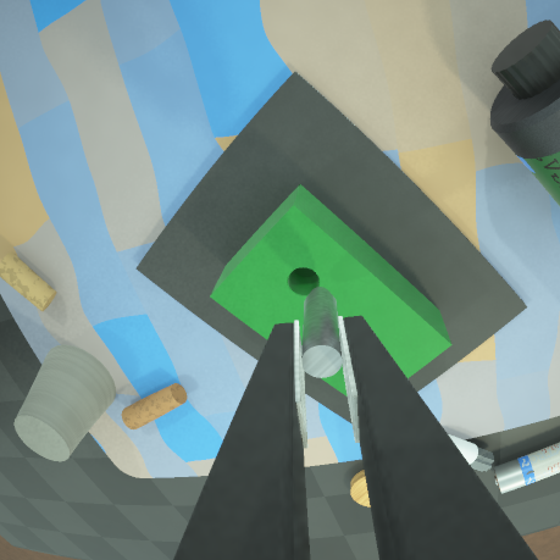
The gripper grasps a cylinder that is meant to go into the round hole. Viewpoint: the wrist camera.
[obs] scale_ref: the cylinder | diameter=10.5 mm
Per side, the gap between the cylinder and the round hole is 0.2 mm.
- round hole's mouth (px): (303, 282)
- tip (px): (320, 296)
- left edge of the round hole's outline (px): (287, 280)
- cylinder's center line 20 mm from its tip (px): (320, 328)
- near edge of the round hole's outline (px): (304, 268)
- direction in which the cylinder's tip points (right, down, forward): [-0.05, -0.44, 0.90]
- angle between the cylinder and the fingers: 3°
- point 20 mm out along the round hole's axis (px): (298, 313)
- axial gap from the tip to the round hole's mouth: 8 mm
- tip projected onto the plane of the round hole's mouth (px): (321, 284)
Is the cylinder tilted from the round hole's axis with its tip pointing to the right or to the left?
left
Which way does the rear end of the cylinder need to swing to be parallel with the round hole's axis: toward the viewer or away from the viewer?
away
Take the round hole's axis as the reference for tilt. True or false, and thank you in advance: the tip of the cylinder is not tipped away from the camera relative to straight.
False
